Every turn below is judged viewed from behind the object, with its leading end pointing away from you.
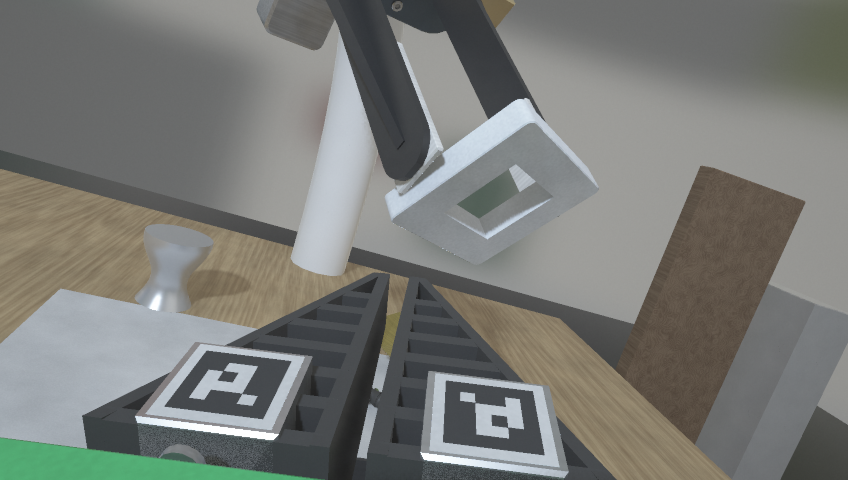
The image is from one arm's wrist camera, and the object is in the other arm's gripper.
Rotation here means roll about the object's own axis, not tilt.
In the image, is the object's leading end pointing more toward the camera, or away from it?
toward
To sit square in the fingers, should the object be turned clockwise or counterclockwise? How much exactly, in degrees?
clockwise, 17 degrees
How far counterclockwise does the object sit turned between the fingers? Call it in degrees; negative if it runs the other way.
+17
